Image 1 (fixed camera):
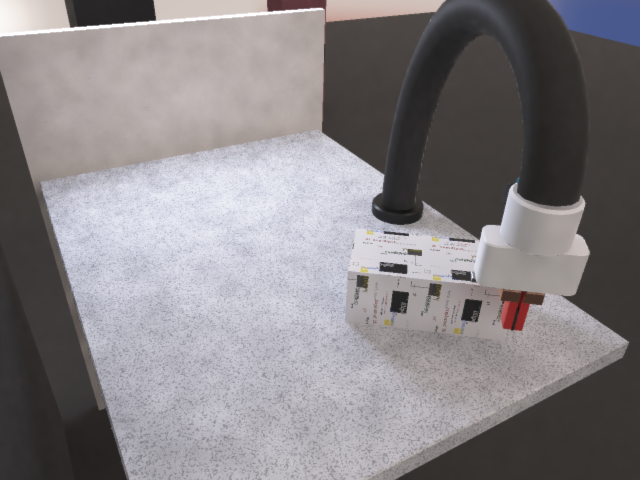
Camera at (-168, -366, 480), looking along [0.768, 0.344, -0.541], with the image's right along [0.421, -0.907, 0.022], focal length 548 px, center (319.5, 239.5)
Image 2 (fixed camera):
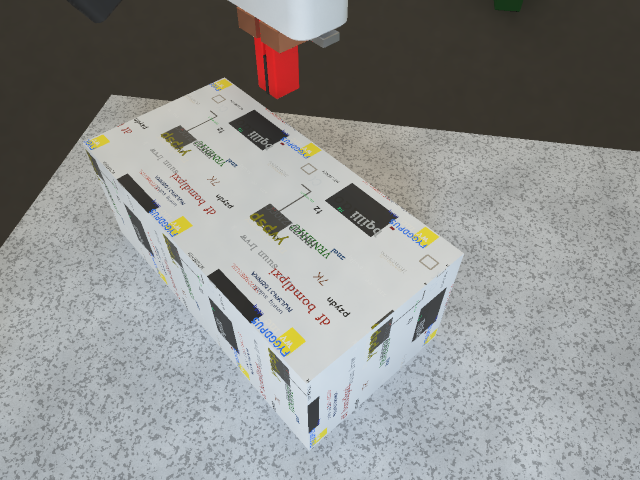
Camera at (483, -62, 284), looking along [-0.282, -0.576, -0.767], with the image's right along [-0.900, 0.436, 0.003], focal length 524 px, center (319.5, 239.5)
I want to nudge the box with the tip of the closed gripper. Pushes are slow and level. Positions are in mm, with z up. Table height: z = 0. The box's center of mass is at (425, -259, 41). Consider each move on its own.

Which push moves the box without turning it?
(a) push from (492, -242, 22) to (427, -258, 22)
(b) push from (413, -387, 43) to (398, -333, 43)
(a)
